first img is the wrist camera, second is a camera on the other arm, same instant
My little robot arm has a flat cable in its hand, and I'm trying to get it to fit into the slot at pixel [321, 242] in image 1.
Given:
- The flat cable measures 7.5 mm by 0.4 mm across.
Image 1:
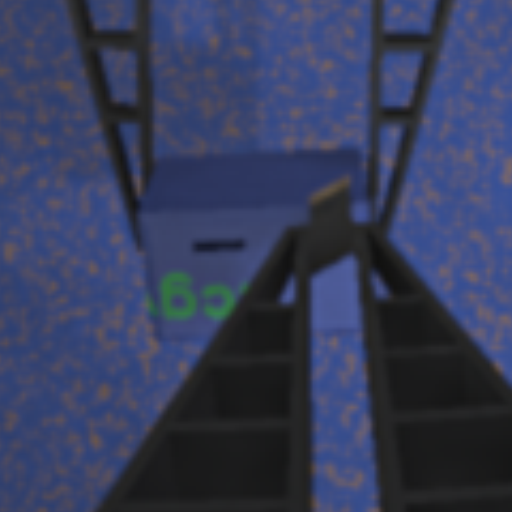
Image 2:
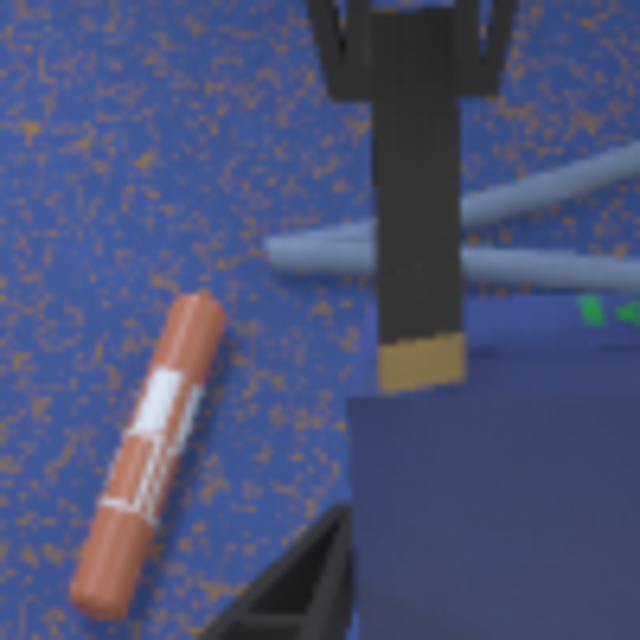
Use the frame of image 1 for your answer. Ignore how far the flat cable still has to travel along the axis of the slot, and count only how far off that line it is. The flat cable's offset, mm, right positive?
1.6 mm

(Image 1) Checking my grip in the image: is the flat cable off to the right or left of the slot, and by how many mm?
Right, 1.6 mm

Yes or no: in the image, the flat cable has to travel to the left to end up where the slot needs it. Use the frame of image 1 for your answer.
Yes

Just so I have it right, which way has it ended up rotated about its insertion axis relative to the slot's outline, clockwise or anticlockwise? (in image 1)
Anticlockwise

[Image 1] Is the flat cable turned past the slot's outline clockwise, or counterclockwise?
counterclockwise

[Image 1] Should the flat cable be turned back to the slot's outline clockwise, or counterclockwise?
clockwise

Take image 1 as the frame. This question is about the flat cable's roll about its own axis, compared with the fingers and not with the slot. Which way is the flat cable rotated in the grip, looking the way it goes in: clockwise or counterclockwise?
counterclockwise

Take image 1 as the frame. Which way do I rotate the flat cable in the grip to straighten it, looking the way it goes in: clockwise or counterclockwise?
clockwise

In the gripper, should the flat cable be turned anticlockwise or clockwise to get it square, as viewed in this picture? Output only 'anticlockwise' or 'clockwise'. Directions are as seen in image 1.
clockwise

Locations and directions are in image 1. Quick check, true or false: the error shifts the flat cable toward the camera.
True
